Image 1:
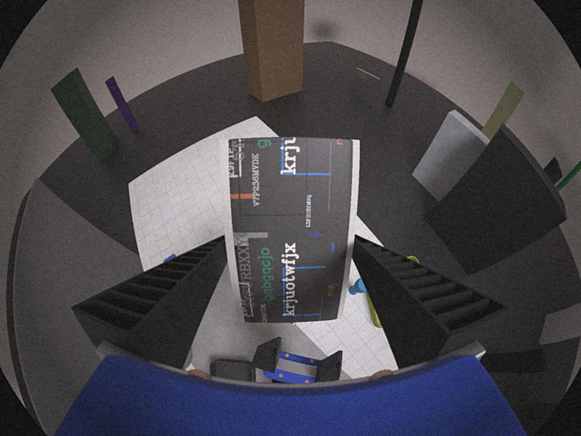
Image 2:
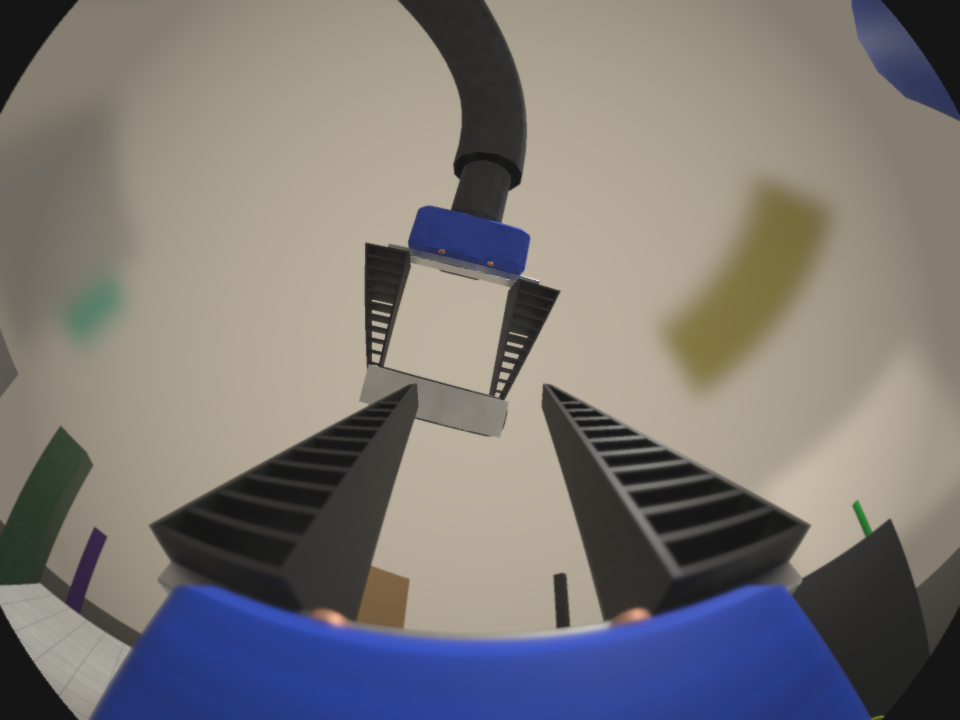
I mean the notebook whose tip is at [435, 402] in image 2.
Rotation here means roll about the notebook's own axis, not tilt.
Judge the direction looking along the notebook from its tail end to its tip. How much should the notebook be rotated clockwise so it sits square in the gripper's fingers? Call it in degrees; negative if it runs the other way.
2
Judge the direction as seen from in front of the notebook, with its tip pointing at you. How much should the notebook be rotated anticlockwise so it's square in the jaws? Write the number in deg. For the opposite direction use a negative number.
2
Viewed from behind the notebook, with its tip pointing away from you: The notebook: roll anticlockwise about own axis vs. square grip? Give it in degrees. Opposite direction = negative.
2
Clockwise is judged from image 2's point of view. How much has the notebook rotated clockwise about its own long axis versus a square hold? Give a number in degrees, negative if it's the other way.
2
